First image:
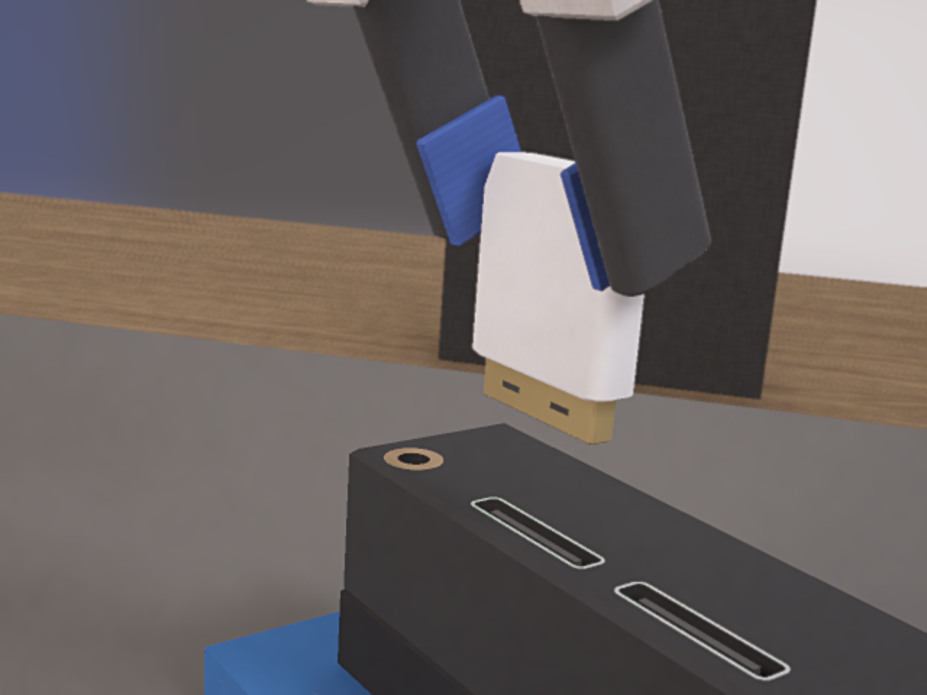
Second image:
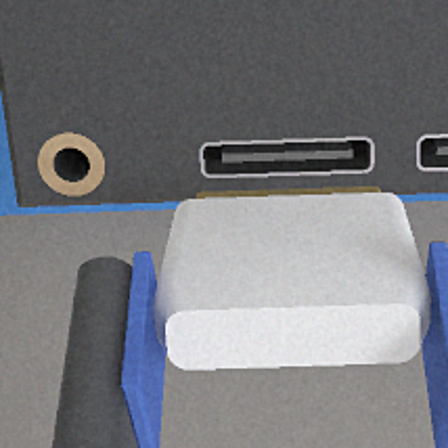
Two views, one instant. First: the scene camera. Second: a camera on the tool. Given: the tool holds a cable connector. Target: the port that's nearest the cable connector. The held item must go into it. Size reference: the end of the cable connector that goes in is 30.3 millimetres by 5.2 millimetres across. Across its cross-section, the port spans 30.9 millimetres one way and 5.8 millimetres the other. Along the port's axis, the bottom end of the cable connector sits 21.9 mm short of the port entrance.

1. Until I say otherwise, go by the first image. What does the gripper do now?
It's lined up and straight, so slide it straight in.
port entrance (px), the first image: [534, 530]
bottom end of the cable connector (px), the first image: [544, 416]
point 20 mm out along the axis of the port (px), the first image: [544, 426]
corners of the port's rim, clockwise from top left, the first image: [471, 503], [496, 497], [604, 561], [578, 568]
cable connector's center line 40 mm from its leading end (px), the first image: [565, 188]
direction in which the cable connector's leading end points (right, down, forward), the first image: [-0.06, 0.96, 0.27]
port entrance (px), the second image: [287, 157]
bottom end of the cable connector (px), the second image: [288, 203]
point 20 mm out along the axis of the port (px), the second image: [288, 198]
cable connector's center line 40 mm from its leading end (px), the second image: [292, 321]
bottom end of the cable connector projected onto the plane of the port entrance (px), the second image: [287, 158]
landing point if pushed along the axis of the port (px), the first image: [534, 530]

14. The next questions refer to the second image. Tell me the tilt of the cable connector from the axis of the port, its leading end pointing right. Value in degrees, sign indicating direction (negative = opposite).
0
